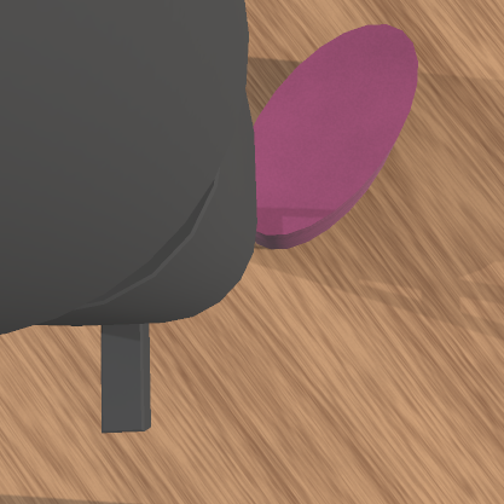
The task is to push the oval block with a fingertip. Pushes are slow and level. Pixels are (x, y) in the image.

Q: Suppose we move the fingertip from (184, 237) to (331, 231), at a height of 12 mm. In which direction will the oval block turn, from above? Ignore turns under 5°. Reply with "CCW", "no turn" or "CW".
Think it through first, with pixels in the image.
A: In the image, it goes mostly right.
The center of mass is at (325, 143).
The push's line passes below the center of mass.
Pushing right, below the center of mass, turns it counterclockwise.
Answer: CCW
